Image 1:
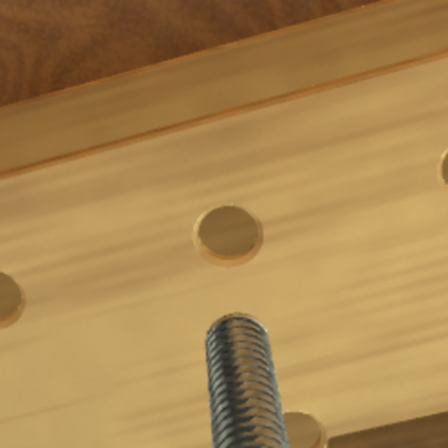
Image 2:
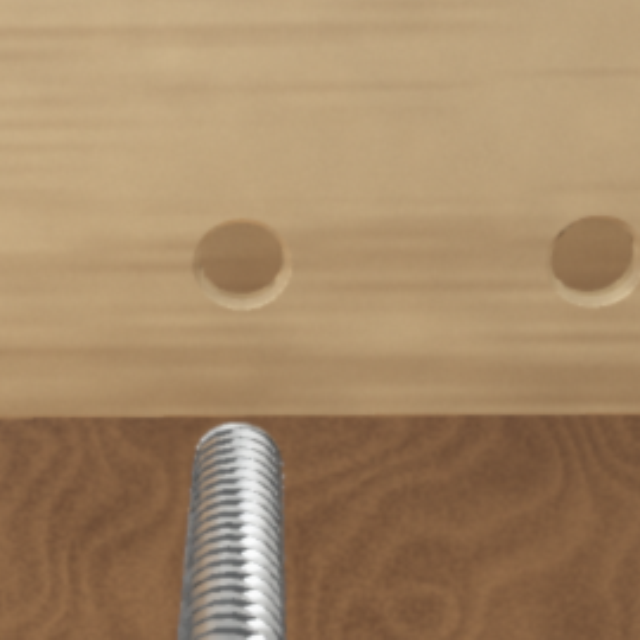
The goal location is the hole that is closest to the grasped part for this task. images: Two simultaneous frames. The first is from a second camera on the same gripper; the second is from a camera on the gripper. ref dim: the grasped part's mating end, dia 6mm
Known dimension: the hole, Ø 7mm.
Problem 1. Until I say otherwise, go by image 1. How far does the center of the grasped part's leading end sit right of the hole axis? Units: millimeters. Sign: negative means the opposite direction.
0

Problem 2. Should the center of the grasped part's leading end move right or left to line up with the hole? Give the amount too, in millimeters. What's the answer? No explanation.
0 mm
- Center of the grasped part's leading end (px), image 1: (236, 339)
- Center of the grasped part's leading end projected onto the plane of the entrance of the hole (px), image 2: (228, 292)
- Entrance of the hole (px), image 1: (228, 235)
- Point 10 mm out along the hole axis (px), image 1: (229, 281)
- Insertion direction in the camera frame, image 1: [-0.02, -0.28, 0.96]
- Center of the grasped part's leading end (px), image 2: (238, 459)

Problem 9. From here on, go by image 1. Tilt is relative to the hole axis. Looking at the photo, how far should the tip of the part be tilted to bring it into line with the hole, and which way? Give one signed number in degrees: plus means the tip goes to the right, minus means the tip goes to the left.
3°

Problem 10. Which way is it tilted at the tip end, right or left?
left
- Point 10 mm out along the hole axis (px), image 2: (247, 321)
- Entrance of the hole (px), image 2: (242, 264)
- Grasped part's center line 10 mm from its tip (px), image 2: (234, 554)
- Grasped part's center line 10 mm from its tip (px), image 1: (245, 409)

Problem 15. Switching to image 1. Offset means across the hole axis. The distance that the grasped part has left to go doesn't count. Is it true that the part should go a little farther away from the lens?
Yes

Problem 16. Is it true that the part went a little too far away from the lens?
No
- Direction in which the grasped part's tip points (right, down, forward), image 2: [0.07, -0.29, 0.95]
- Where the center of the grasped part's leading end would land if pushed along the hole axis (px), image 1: (231, 214)
